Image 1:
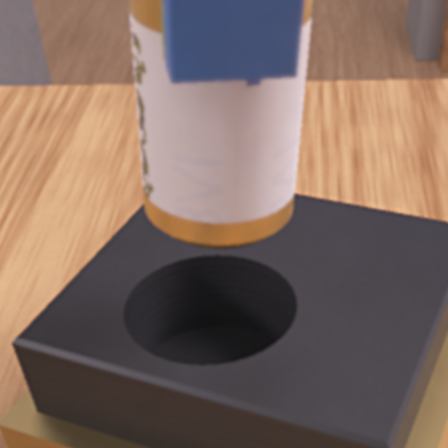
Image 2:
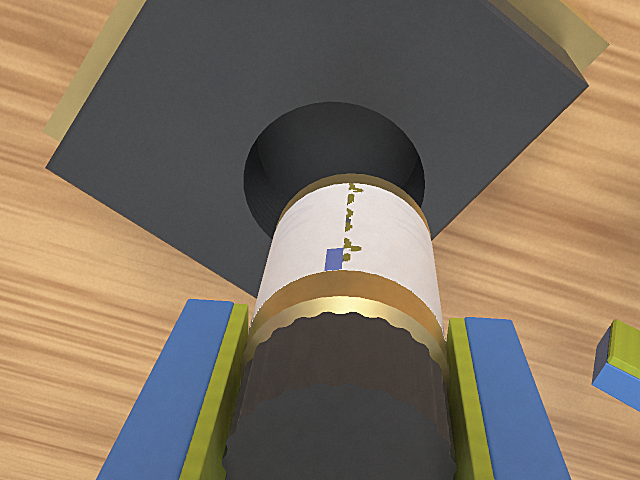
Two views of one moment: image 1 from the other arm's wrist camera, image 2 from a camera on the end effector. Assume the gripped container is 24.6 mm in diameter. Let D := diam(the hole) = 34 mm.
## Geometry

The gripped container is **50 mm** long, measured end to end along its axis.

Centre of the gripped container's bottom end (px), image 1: (218, 214)
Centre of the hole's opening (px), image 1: (210, 305)
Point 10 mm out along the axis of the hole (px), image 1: (206, 262)
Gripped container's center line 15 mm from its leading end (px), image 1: (219, 125)
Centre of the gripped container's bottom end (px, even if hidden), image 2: (352, 239)
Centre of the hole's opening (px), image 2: (333, 187)
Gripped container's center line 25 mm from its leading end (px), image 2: (347, 329)
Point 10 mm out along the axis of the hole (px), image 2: (330, 214)
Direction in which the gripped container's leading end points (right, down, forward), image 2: [0.07, -0.47, 0.88]
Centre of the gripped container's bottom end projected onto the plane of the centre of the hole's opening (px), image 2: (355, 176)
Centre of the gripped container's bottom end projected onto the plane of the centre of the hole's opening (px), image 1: (226, 316)
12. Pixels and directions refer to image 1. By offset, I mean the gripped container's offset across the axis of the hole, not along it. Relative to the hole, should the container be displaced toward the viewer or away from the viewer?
Away from the viewer
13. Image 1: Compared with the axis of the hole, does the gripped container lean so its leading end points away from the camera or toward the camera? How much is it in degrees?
0.9° toward
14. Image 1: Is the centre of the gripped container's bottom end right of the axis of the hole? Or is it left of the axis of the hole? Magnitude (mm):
2.9 mm right
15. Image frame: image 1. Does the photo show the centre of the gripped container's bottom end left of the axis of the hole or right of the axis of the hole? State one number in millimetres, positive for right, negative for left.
+2.9
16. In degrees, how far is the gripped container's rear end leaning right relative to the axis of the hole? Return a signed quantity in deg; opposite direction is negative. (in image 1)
+4.4
